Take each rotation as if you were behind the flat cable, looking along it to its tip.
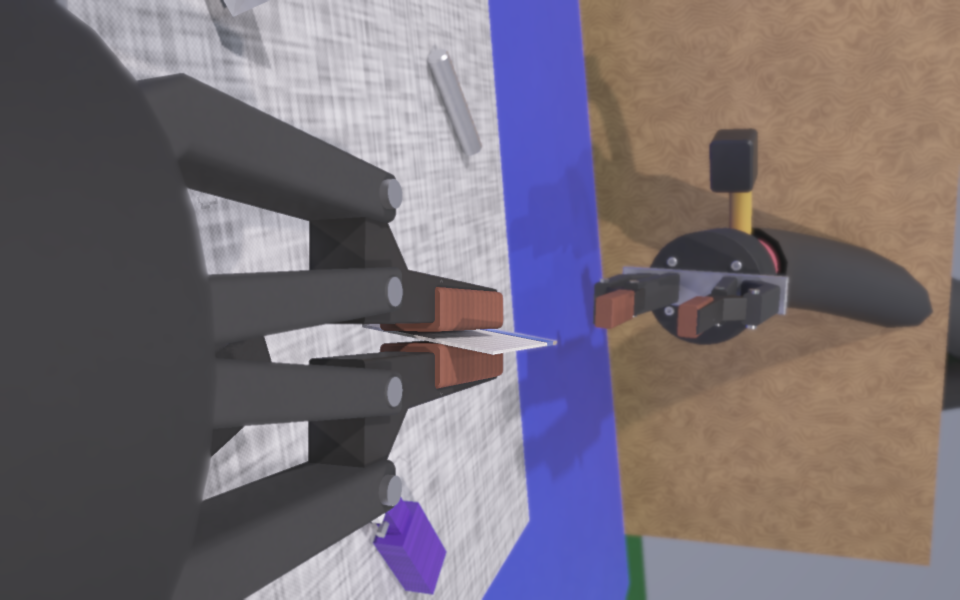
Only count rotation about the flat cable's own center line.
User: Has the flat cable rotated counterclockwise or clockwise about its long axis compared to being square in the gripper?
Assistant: Clockwise
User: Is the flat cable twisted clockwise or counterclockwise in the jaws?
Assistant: Clockwise
